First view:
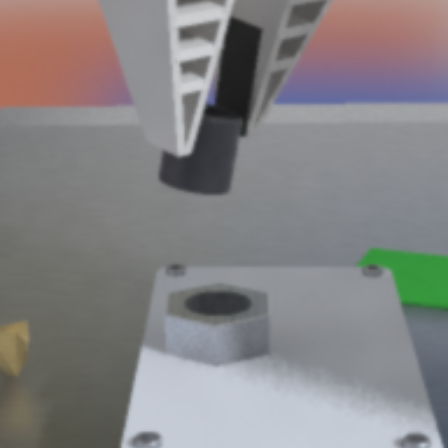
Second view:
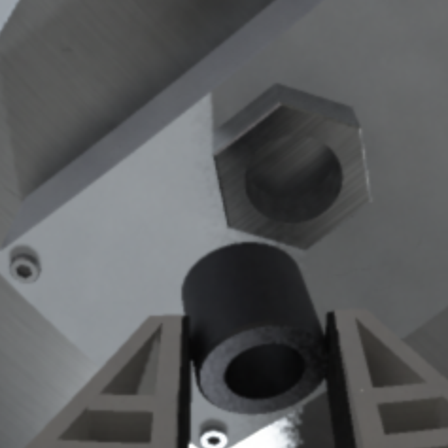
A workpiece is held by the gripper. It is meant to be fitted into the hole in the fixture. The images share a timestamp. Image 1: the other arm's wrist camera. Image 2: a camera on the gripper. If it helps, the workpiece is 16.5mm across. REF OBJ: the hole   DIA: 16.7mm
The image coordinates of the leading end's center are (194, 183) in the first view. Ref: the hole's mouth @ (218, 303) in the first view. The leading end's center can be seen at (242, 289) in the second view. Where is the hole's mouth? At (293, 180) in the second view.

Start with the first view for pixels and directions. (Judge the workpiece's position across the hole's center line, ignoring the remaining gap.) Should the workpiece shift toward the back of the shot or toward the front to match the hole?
Toward the back
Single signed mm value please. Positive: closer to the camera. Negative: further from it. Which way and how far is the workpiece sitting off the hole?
8
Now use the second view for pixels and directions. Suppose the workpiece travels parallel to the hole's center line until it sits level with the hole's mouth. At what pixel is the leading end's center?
(236, 190)
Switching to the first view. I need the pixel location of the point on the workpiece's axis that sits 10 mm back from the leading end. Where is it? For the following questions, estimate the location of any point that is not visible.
(201, 140)
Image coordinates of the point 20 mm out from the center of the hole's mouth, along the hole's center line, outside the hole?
(217, 224)
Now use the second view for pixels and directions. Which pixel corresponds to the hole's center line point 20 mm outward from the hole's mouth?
(305, 235)
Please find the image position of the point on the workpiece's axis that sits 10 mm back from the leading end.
(255, 337)
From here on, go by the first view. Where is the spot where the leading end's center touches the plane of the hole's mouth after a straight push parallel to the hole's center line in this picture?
(196, 316)
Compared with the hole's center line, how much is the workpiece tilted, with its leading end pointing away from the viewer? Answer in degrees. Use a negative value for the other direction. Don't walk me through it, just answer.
-1.1
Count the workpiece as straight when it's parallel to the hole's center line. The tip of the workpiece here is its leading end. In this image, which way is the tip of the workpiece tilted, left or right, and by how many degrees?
Left, 10.5 degrees
